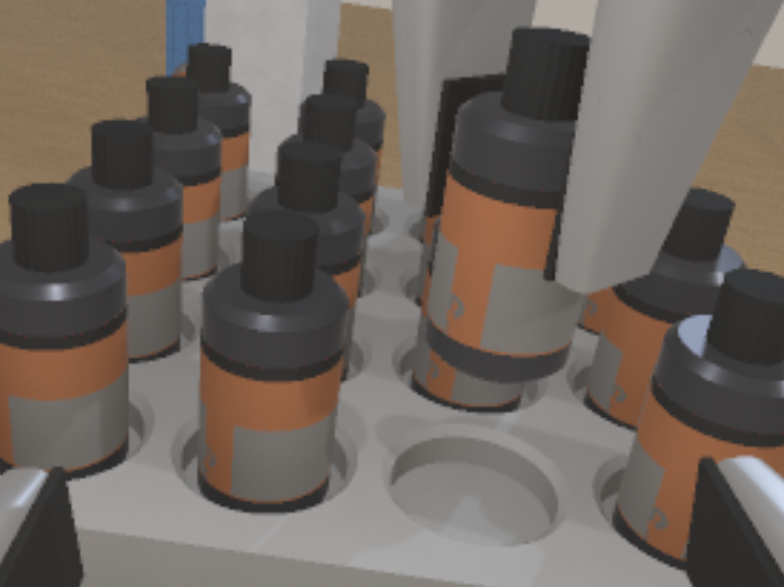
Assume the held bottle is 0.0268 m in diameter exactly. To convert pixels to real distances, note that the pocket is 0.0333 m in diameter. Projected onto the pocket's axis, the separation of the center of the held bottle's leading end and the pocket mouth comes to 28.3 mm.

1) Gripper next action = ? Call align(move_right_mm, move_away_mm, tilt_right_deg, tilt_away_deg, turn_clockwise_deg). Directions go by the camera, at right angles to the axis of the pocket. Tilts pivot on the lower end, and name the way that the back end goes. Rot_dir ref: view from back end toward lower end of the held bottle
align(1.3, -2.2, 0, 0, 0)
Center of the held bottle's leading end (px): (493, 349)
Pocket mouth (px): (475, 479)
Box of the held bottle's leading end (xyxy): [433, 320, 555, 383]
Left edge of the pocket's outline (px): (393, 460)
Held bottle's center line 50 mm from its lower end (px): (545, 84)
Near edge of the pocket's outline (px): (464, 535)
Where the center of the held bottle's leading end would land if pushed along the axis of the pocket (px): (470, 471)
